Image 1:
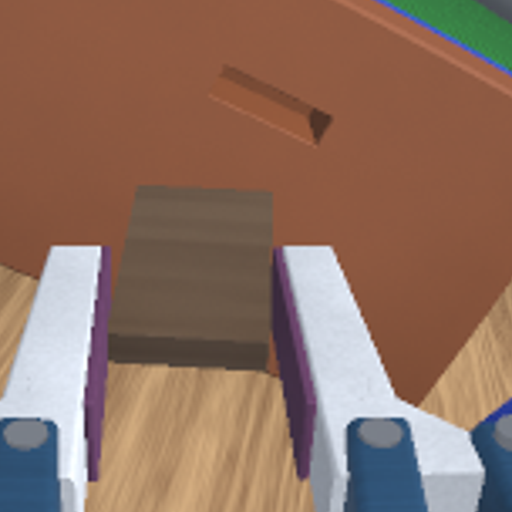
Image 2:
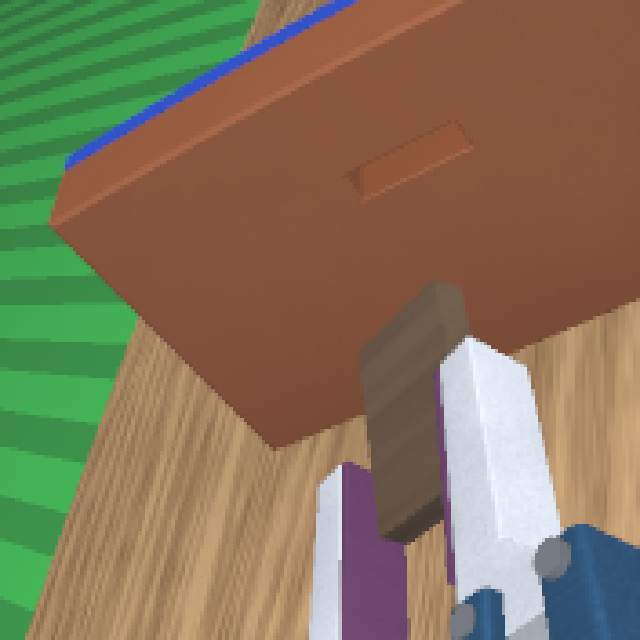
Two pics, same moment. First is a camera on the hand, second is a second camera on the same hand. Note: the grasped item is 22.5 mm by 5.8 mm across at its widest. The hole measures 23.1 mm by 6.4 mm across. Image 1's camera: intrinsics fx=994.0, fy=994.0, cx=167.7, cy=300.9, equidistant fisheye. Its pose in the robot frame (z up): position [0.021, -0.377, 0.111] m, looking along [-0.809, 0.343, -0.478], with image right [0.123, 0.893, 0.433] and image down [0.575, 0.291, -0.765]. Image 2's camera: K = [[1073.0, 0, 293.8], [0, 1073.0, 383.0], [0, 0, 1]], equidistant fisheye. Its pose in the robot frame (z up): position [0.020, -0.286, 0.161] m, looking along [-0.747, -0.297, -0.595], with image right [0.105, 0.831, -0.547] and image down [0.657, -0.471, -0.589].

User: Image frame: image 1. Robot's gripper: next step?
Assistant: Tilt the grasped item's tail end 5.6° to the right and 7.3° toward the viewer, pivoting on its tip. Twist it 25.4° clockwise, as seen from its tail end. Move the grasped item 14.0 mm to the right and 5.3 mm toward the viewer. Then slide it straight in.
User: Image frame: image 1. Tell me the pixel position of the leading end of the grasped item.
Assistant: (204, 201)
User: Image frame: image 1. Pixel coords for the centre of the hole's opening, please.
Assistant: (271, 106)
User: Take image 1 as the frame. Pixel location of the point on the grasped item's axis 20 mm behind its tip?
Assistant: (196, 275)
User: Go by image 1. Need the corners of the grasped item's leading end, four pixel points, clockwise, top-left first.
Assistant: (137, 184), (272, 190), (270, 219), (138, 212)
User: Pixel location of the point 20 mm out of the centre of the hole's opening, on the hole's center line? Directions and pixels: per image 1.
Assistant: (280, 147)
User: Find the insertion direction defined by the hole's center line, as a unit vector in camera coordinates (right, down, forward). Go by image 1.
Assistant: [0.01, -0.52, 0.85]
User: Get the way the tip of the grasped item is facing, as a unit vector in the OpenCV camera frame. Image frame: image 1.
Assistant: [0.09, -0.64, 0.77]
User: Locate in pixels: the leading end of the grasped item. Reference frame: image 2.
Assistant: (408, 320)
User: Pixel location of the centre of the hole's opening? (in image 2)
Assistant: (408, 161)
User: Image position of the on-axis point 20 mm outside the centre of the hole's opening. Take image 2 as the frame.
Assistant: (415, 228)
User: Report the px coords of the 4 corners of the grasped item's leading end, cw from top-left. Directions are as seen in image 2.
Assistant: (357, 351), (434, 277), (461, 288), (384, 360)
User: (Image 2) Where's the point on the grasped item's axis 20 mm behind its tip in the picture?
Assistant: (423, 417)
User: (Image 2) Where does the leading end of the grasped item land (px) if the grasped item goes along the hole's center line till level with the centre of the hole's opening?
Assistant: (400, 226)
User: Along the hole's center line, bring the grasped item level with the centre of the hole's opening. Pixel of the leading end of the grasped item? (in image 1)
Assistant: (201, 141)
